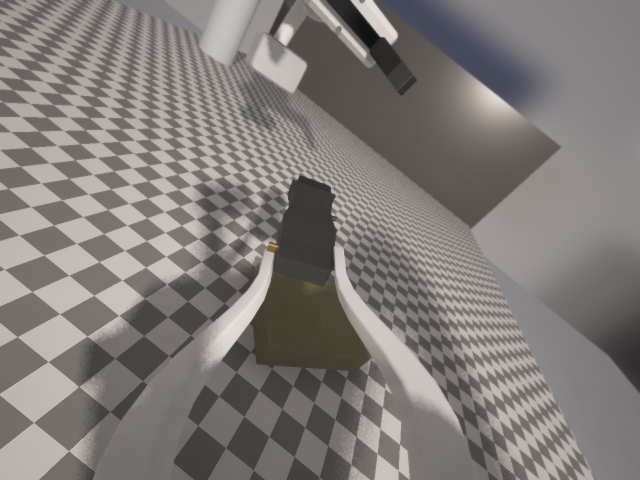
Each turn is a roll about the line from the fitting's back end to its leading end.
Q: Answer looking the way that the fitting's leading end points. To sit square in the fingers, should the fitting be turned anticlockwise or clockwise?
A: anticlockwise
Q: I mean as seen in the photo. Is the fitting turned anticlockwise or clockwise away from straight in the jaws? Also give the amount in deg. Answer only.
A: clockwise, 20°
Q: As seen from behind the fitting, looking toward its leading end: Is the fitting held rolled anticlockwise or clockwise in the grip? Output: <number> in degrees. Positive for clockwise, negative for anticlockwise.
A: 20
